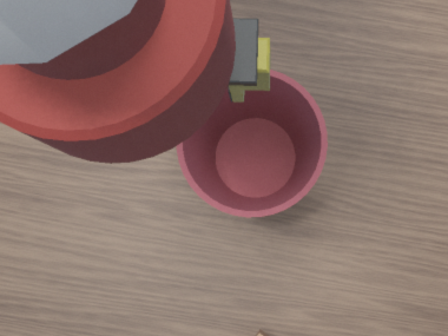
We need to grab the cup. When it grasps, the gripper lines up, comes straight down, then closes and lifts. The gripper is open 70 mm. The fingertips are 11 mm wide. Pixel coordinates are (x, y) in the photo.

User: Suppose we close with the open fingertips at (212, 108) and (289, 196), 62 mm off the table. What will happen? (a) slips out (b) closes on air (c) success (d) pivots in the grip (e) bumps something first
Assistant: e
